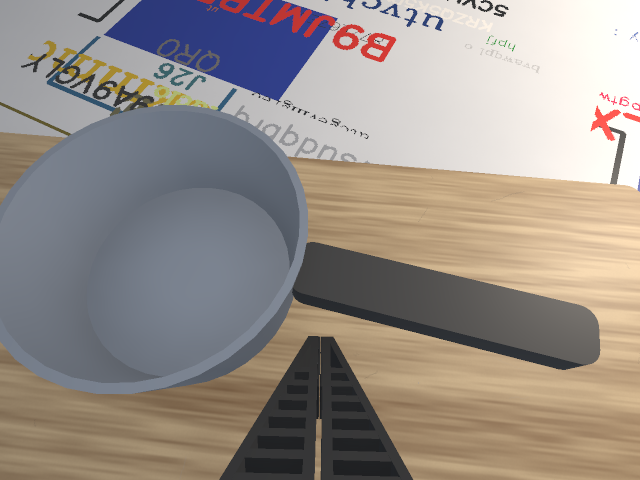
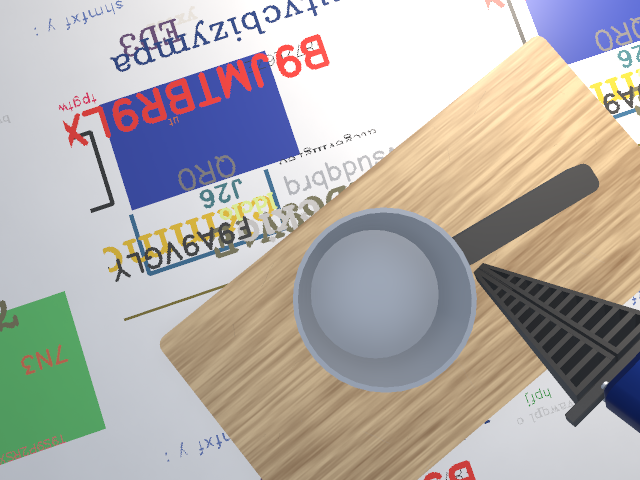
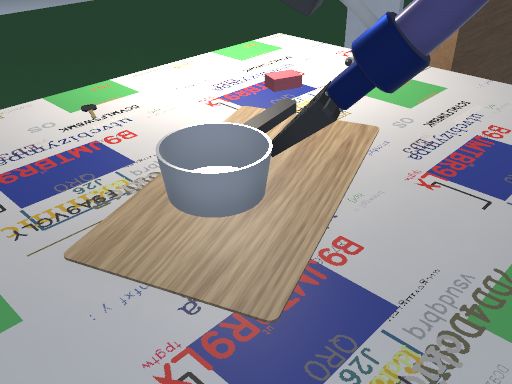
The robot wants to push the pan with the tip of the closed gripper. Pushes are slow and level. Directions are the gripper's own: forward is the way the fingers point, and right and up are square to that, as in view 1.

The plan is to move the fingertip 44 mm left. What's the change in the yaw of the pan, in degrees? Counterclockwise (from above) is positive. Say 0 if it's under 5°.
-17

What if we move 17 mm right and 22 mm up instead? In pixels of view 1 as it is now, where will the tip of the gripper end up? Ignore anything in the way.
(363, 305)

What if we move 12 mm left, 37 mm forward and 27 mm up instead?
(299, 259)
